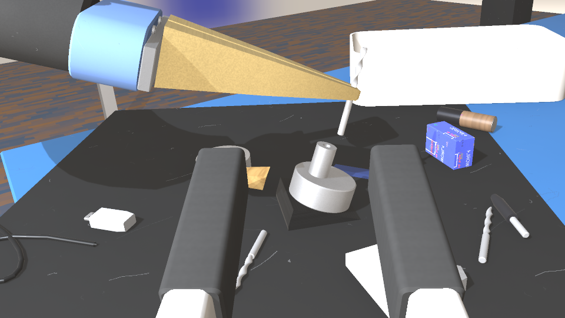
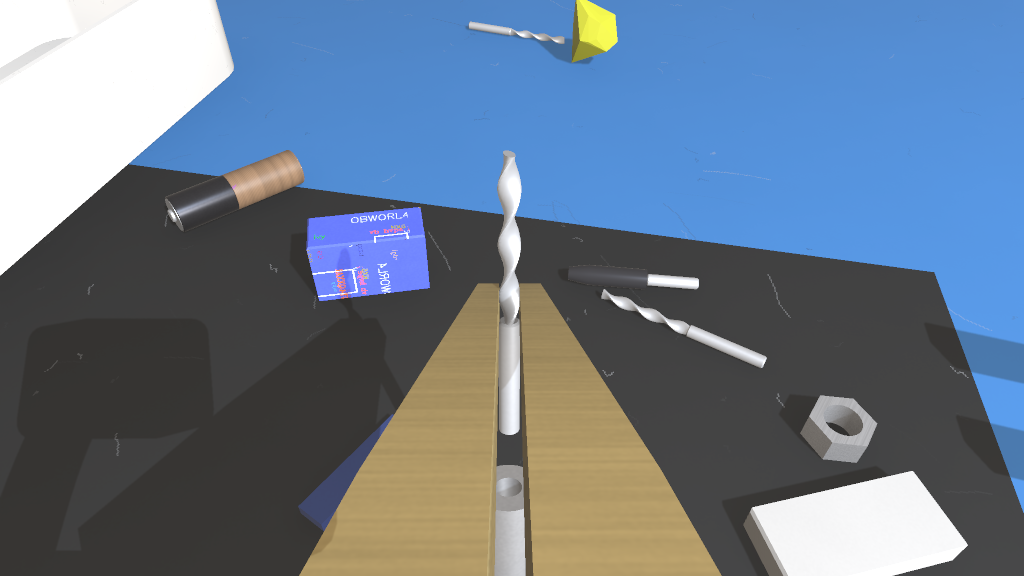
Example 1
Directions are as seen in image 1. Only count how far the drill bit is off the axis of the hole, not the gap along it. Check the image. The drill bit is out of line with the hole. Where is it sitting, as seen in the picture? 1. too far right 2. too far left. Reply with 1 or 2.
1
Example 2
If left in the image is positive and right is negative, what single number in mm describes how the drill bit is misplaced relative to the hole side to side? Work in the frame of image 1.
-6 mm
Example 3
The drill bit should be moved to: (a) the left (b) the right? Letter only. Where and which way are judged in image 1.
a
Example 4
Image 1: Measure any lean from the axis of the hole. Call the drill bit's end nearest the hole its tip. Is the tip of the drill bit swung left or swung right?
It's swung right.
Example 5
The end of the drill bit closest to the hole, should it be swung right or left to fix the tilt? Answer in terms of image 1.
It should be swung left.
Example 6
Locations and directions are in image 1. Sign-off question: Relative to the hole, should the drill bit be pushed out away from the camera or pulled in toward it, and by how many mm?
In toward the camera, 2 mm
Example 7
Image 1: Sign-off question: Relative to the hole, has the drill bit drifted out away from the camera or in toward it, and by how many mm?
Out away from the camera, 2 mm
